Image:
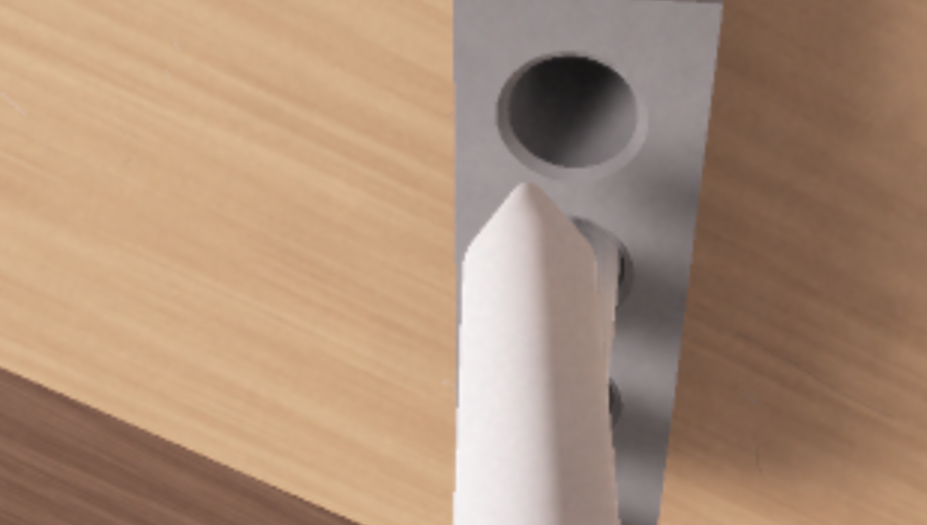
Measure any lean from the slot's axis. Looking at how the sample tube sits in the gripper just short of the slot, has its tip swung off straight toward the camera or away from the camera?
Its tip has swung 2° toward the camera.
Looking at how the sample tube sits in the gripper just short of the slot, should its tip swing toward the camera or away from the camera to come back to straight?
Its tip should swing 2° away from the camera.
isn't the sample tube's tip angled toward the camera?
yes
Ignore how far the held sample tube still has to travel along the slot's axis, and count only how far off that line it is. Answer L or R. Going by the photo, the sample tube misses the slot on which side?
L
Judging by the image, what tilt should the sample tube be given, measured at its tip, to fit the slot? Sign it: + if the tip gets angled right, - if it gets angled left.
8°
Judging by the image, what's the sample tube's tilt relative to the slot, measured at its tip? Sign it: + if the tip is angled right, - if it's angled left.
-8°
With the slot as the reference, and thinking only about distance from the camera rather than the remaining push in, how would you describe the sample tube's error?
Further from the camera than the target
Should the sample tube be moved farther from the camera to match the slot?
No
